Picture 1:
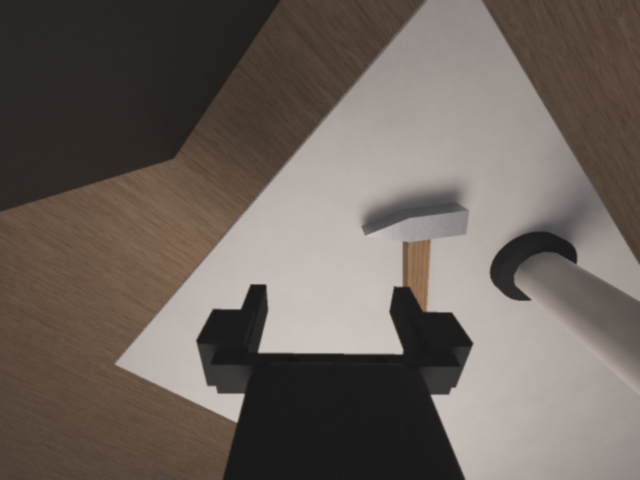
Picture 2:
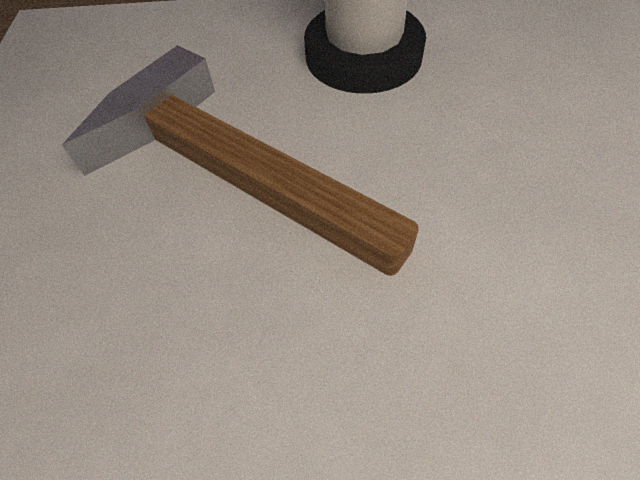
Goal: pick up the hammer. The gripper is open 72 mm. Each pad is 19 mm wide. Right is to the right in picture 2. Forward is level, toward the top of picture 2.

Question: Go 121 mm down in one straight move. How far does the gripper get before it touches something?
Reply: All the way
